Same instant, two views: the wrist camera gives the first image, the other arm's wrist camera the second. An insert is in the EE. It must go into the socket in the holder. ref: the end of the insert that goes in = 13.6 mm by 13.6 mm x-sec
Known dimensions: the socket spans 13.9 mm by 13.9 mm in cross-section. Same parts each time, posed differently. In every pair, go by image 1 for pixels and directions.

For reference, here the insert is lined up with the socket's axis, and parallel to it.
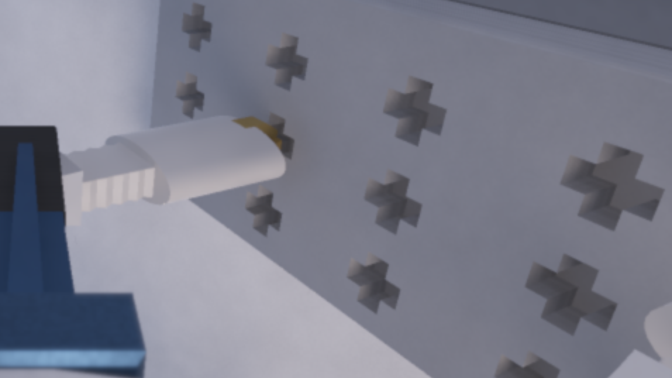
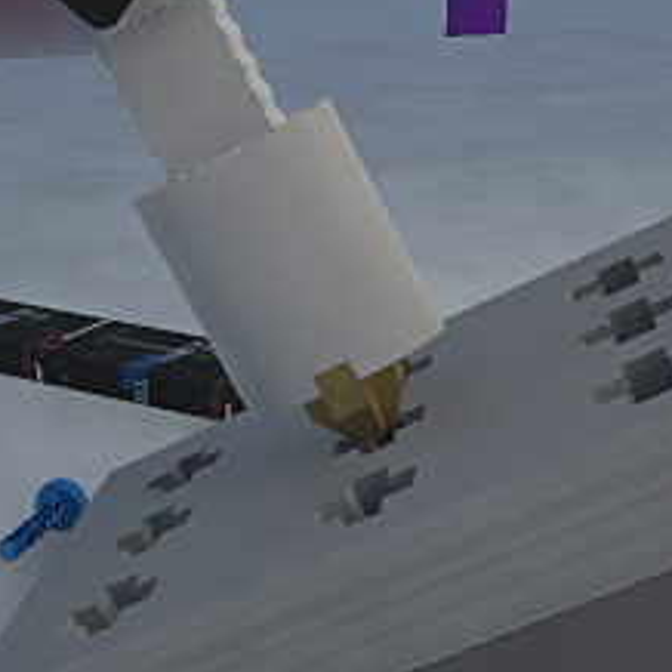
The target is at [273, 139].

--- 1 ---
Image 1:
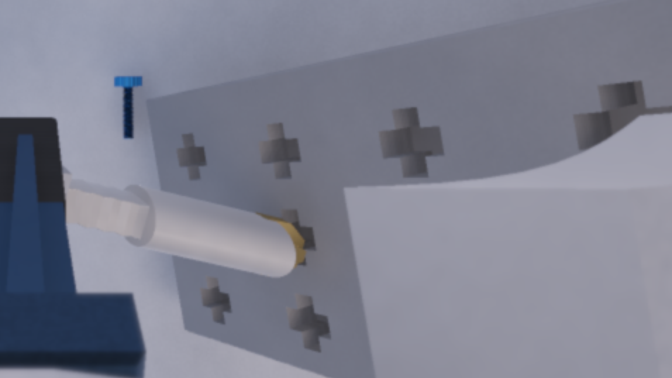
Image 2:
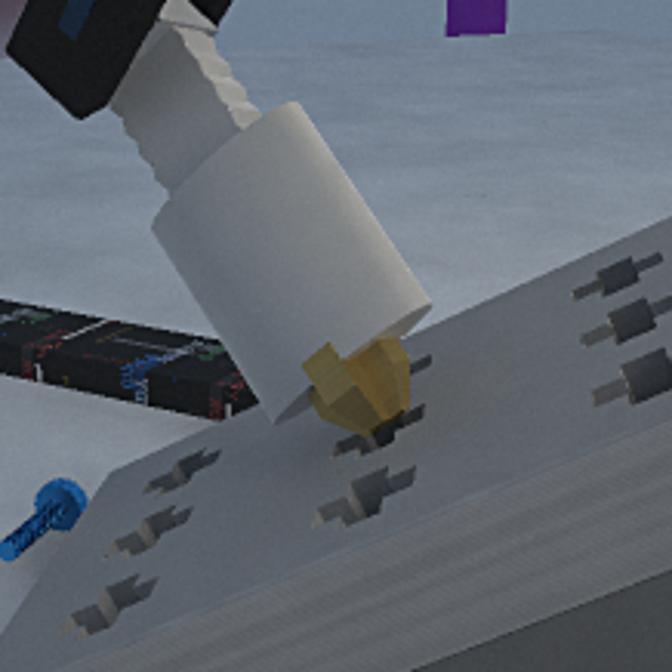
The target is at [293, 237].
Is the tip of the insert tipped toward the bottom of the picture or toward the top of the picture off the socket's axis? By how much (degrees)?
25° down

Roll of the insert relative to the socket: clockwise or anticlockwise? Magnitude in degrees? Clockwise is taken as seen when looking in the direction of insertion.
13° clockwise

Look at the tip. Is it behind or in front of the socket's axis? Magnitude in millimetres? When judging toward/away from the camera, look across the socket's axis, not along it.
1.6 mm in front

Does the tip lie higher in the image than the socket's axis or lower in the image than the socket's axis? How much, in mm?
3.8 mm lower

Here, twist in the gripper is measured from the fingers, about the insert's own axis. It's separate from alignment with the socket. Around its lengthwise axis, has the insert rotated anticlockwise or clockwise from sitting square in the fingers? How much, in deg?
16° anticlockwise

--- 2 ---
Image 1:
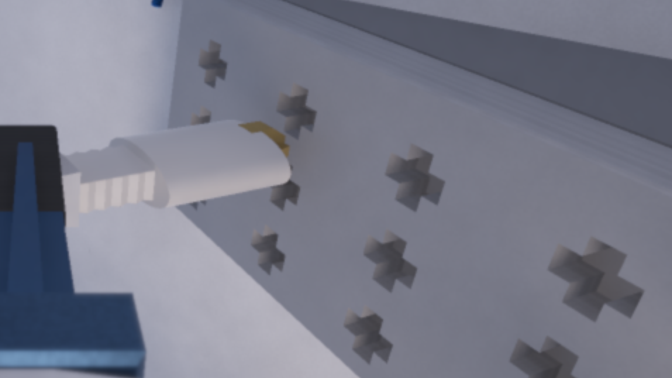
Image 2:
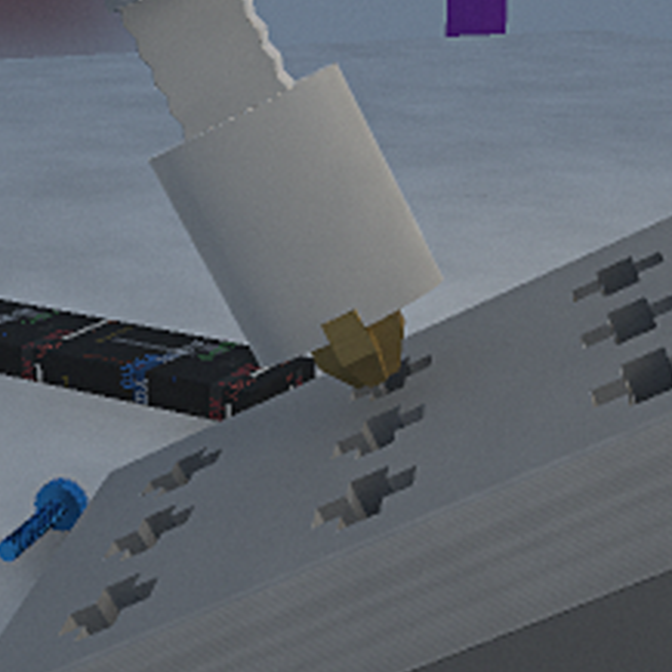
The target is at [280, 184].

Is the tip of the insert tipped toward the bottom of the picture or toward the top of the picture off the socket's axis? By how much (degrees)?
0°

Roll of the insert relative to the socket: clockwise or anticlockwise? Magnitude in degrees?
2° anticlockwise

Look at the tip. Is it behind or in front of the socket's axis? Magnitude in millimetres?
7.6 mm in front

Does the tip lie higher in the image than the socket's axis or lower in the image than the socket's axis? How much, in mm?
10.0 mm higher

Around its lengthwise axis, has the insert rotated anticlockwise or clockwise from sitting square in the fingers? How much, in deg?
0°

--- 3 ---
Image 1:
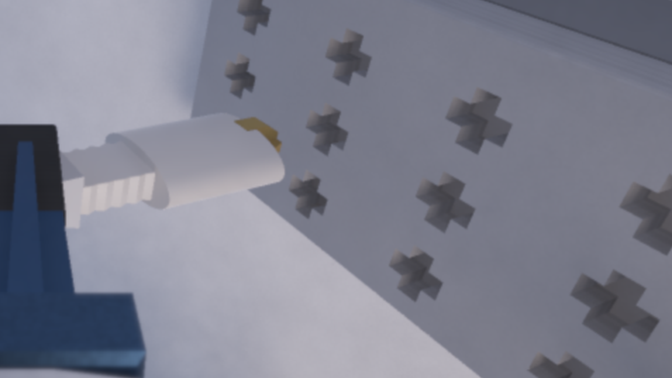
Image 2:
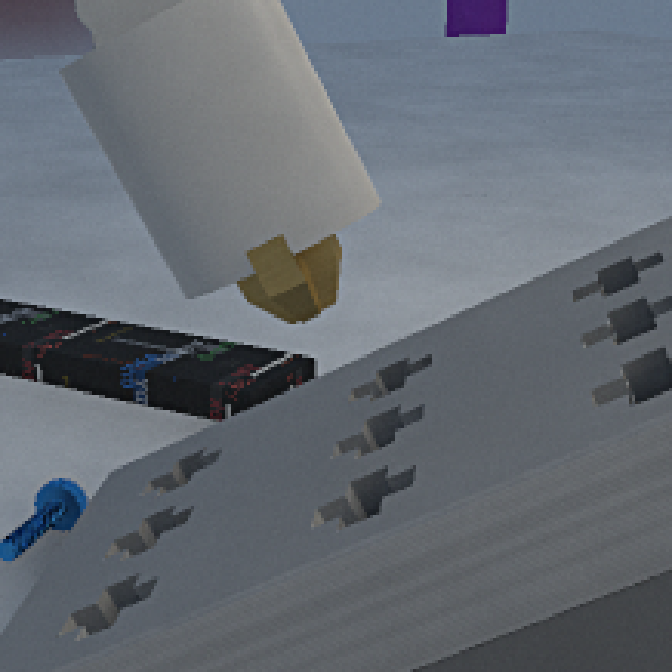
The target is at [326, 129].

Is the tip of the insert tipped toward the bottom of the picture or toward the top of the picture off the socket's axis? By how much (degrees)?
0°

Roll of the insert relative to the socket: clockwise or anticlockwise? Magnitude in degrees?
0°

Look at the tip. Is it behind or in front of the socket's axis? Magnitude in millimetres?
0.1 mm in front

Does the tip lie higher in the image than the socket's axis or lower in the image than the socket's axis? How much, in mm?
0.1 mm higher

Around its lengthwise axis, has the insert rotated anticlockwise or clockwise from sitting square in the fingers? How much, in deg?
6° clockwise

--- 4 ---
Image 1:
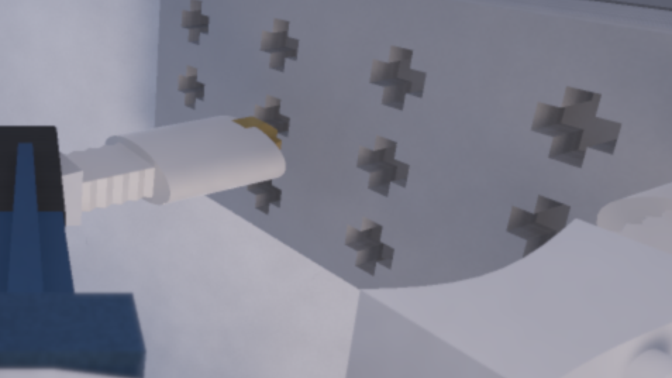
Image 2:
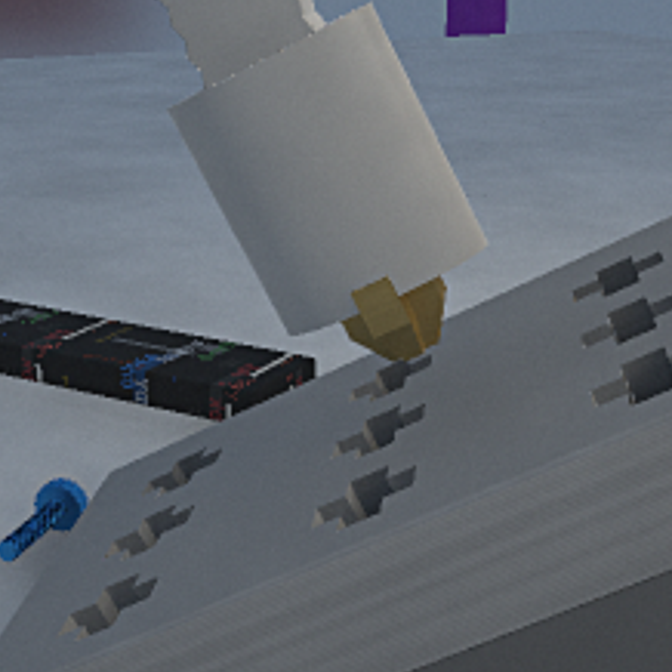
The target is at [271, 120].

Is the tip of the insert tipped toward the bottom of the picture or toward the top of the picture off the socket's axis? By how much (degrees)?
0°

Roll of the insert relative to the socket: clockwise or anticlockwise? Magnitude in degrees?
3° clockwise

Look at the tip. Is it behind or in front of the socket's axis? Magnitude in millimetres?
8.8 mm in front

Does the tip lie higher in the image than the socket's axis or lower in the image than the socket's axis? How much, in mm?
5.3 mm lower

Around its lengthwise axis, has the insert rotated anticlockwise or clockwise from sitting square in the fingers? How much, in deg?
0°
